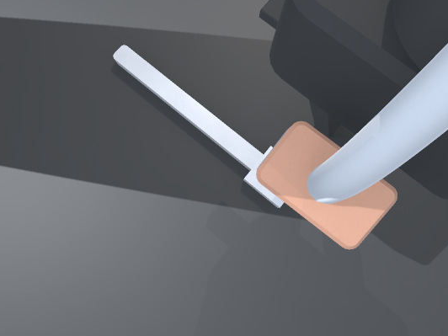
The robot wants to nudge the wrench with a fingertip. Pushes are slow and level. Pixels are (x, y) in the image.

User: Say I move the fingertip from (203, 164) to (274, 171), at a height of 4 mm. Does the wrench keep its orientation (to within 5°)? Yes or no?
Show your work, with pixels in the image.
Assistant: In the image, it goes mostly right.
The center of mass is at (210, 125).
The push's line passes below the center of mass.
Pushing right, below the center of mass, turns it counterclockwise.
Answer: No
